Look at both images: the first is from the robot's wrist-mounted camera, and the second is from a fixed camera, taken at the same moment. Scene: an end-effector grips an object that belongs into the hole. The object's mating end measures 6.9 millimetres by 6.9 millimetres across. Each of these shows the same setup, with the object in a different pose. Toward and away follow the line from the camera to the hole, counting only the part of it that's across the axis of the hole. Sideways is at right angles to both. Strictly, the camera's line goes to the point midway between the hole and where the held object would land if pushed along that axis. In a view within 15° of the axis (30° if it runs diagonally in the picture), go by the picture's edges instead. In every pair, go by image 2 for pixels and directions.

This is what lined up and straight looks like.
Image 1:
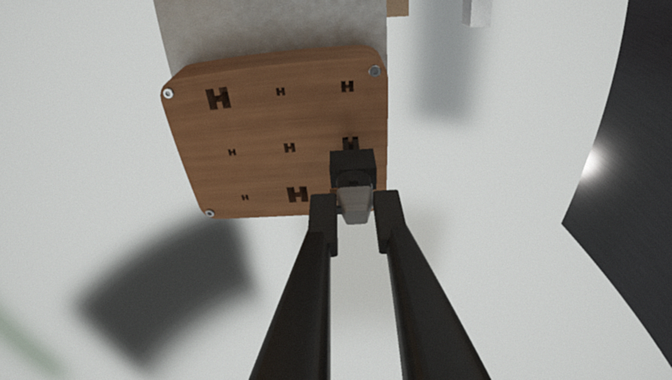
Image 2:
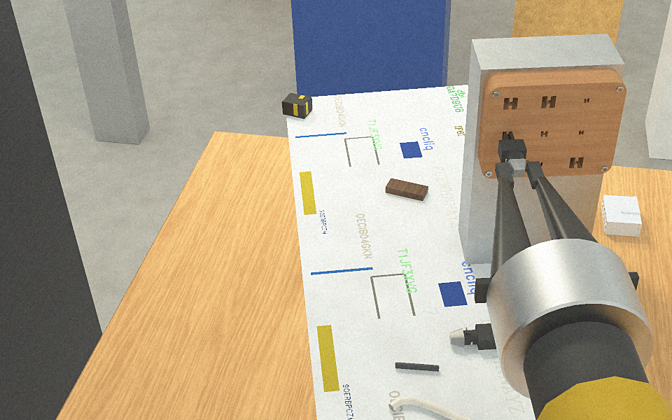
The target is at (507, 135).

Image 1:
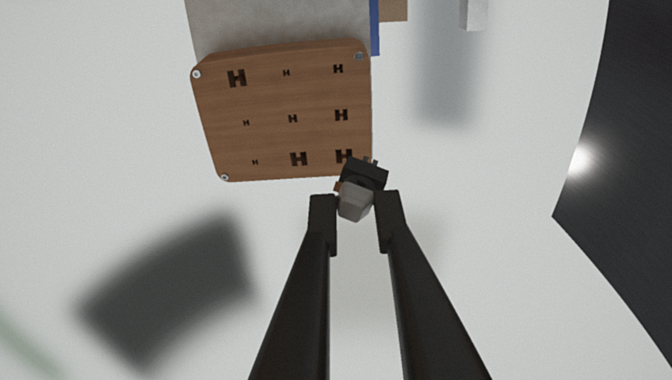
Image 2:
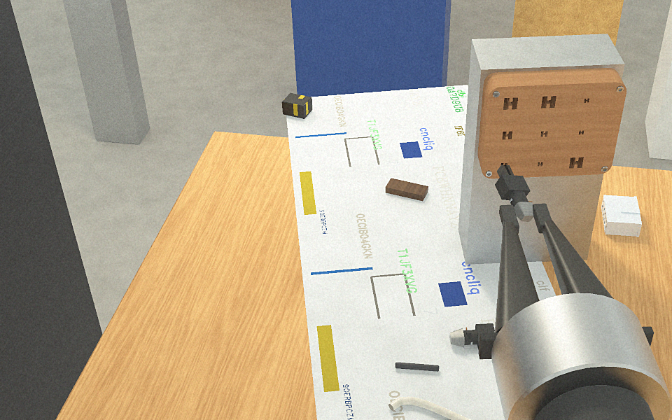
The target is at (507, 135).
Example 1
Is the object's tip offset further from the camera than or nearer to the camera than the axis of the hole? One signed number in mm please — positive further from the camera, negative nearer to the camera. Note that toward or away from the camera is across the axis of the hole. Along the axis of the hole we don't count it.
-7.2

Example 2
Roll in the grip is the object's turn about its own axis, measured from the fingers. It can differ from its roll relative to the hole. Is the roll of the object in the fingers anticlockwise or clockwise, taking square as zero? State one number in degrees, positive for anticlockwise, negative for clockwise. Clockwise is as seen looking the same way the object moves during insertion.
-21.6

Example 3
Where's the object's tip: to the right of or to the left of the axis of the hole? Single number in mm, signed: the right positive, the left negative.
-9.7

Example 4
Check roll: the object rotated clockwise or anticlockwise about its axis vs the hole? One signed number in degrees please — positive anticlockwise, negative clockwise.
-20.1

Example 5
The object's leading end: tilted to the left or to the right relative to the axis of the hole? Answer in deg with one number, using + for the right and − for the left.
-7.3
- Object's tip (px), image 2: (502, 168)
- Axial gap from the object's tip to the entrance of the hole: 46.1 mm

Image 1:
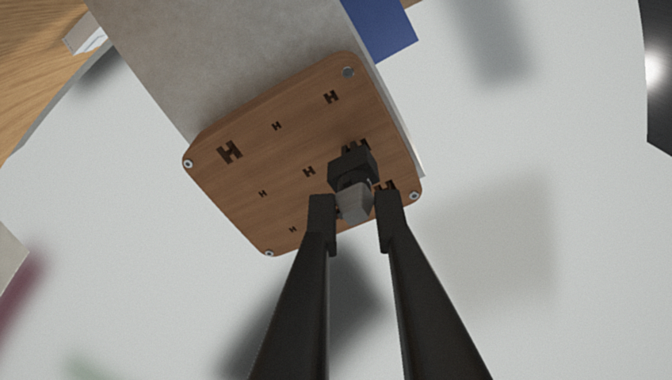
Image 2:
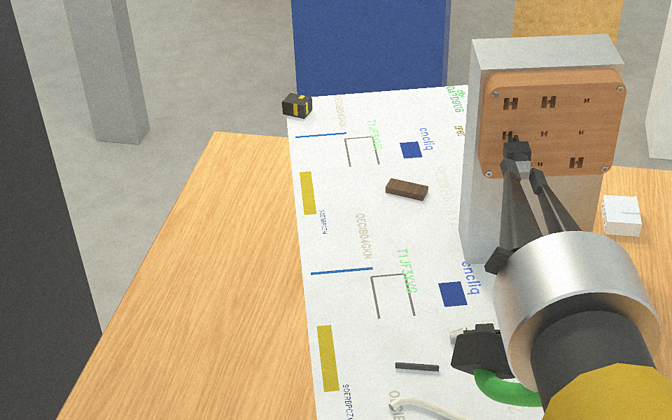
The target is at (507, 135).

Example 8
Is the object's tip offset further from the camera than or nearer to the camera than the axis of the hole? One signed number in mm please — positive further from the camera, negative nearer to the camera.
3.3

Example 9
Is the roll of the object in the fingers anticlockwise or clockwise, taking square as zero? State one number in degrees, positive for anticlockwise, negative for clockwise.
26.6

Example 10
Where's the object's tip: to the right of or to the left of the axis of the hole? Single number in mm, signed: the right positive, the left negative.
2.9

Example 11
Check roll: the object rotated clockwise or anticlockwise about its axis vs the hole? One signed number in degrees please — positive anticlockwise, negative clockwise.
1.4

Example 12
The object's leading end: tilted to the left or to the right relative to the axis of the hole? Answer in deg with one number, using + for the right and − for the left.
0.4
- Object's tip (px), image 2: (512, 138)
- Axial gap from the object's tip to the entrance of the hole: 1.7 mm

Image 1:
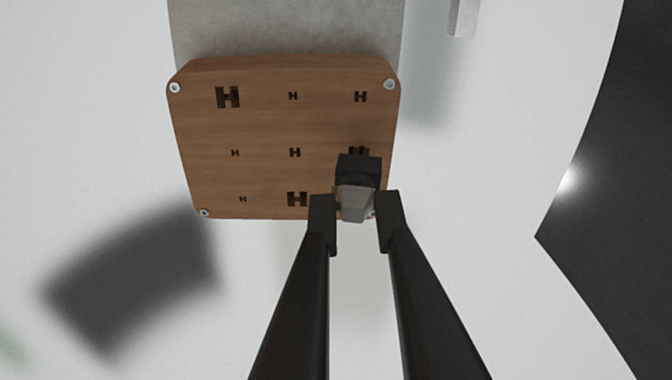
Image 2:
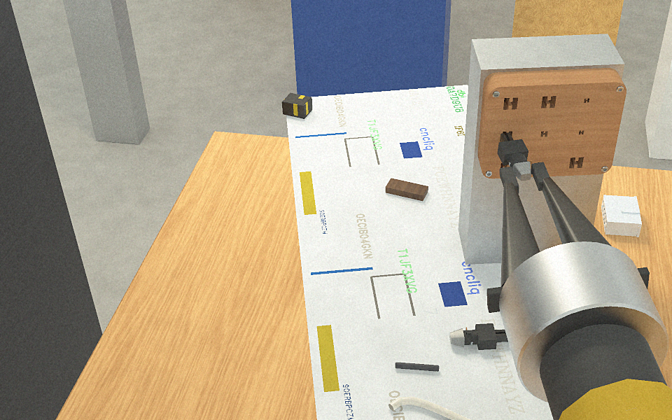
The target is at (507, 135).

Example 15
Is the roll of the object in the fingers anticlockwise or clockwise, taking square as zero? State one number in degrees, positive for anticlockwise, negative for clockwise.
-6.5

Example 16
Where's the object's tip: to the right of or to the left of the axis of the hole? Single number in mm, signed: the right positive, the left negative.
-2.1

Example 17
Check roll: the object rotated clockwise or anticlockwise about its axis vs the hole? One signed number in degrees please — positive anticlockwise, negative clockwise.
-0.3

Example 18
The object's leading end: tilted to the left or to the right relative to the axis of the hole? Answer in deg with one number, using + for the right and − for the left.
-7.0
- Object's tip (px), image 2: (504, 136)
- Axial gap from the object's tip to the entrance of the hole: 1.0 mm

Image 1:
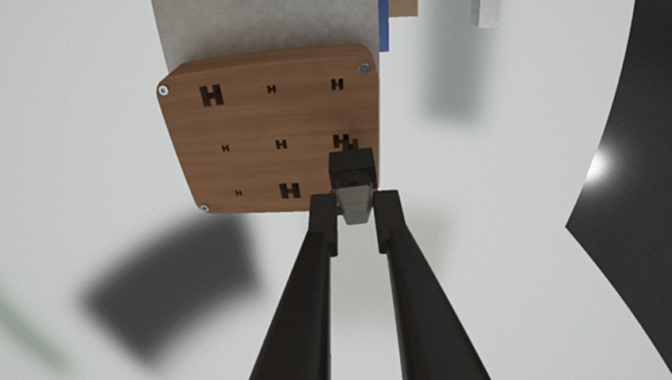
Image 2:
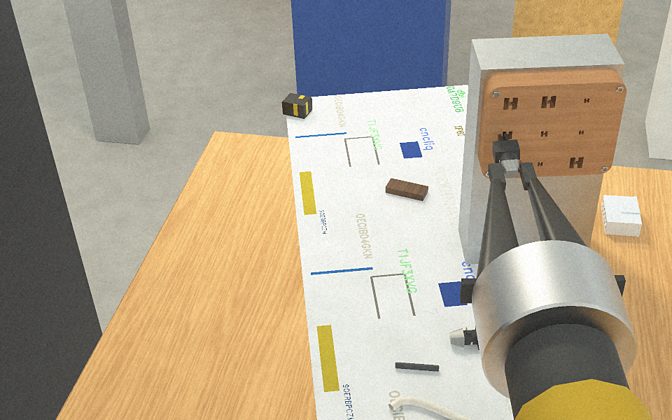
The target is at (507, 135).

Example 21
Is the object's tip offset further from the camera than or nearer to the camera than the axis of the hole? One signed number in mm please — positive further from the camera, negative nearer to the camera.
-1.9

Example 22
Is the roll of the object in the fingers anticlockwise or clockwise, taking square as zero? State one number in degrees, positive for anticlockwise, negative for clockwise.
4.2

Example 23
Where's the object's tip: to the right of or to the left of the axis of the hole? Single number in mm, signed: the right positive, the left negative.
-3.7

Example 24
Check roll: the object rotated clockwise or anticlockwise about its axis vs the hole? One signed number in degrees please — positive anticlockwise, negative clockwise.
4.2

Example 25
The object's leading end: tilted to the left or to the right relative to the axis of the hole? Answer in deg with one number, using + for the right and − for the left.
1.5
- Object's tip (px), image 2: (502, 137)
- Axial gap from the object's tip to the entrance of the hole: 3.4 mm

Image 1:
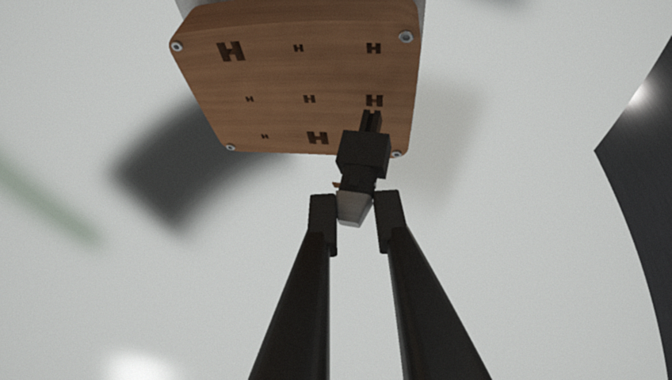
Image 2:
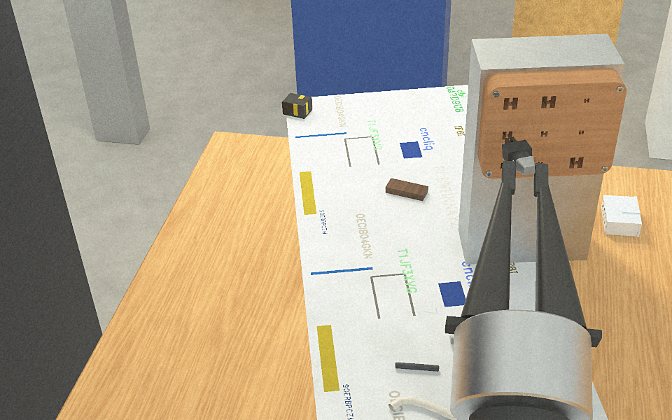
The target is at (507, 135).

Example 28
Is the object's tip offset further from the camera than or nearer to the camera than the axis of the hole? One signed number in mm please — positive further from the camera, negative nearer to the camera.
0.0

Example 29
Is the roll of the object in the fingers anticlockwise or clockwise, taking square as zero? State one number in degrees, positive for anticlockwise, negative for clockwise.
9.7

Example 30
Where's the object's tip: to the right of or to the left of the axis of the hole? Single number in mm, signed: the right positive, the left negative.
0.0

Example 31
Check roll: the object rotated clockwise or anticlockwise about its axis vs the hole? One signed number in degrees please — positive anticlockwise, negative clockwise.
6.3

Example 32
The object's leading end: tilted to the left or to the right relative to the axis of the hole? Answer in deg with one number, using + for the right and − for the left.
-9.1
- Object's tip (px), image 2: (509, 141)
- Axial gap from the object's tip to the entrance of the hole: 7.8 mm
